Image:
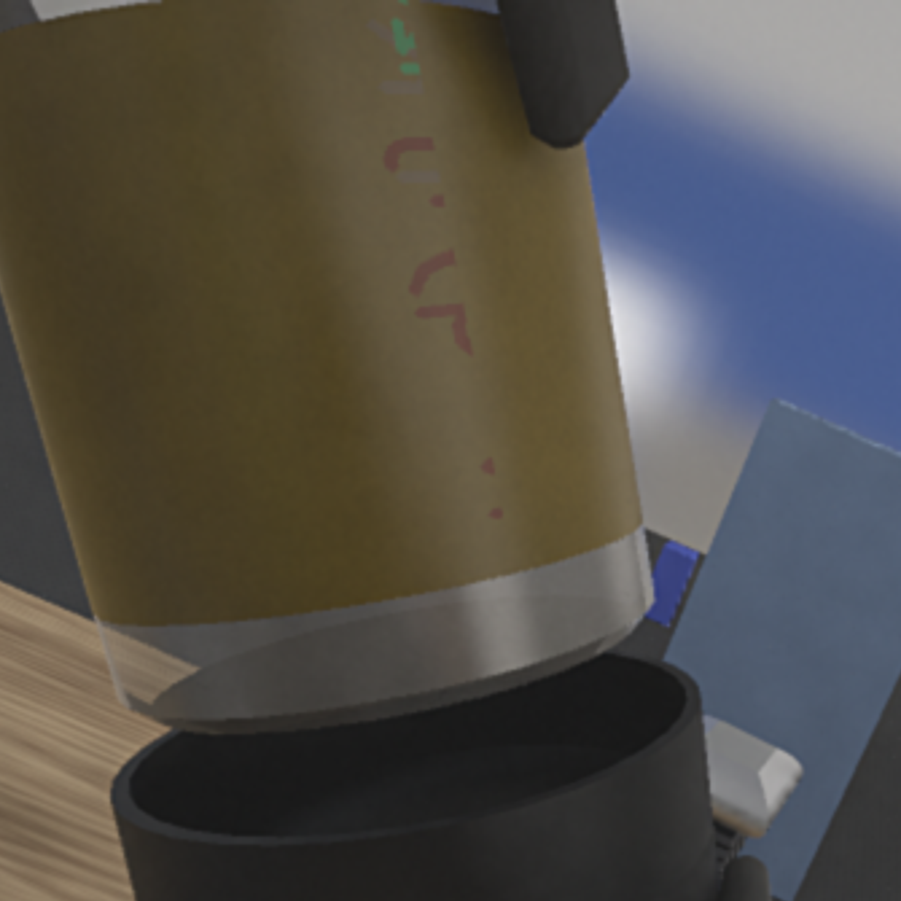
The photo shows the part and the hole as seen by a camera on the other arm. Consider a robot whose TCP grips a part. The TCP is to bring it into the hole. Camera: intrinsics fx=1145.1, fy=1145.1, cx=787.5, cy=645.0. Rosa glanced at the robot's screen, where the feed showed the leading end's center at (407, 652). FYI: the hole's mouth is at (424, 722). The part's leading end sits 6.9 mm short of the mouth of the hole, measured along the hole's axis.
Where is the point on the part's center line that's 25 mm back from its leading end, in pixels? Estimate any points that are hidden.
(351, 392)
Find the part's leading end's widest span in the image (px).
495 px
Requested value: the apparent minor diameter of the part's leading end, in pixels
102 px
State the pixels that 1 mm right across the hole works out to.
10.7
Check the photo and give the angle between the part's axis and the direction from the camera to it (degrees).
78°
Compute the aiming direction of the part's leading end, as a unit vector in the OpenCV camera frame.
[0.12, 0.96, 0.26]
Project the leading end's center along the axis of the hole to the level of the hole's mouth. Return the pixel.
(418, 718)
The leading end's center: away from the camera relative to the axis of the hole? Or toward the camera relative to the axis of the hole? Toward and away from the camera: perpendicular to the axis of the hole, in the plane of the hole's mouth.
Away
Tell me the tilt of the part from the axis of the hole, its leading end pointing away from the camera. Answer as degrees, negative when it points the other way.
-1
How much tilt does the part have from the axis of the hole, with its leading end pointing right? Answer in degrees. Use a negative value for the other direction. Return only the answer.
2
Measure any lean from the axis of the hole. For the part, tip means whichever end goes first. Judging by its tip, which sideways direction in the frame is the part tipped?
Right
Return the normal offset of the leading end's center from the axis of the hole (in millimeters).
1.7 mm
